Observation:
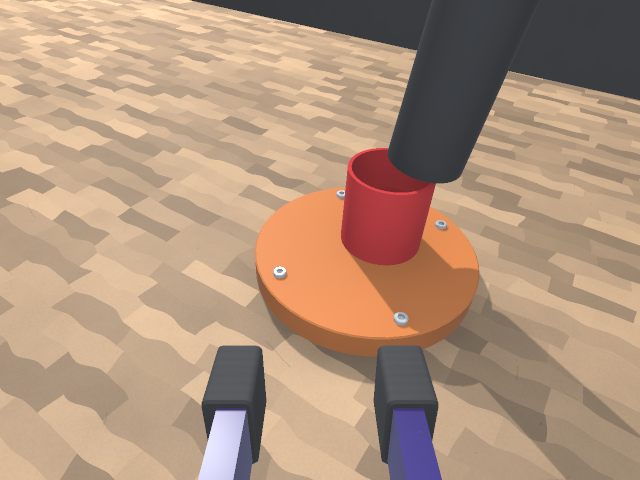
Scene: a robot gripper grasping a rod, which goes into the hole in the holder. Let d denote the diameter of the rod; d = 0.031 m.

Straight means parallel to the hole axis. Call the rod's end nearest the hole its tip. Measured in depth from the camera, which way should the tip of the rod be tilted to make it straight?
Toward the camera

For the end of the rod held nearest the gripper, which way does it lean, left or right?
right

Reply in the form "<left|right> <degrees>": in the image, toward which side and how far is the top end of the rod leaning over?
right 6

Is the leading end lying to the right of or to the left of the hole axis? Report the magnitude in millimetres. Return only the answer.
12 mm right

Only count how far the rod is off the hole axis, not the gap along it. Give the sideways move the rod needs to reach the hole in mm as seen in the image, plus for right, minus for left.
-12 mm

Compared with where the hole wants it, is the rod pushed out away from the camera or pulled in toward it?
Pushed out

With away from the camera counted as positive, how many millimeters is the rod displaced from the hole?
8 mm

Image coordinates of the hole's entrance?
(392, 169)

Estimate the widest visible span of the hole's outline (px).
82

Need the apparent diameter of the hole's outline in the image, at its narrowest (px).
41

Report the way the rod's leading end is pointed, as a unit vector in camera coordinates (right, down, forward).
[-0.14, 0.71, 0.69]

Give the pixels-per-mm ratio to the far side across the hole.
1.3

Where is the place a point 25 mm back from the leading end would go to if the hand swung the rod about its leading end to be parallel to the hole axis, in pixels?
(438, 100)

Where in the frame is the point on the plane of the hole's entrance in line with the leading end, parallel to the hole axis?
(423, 164)
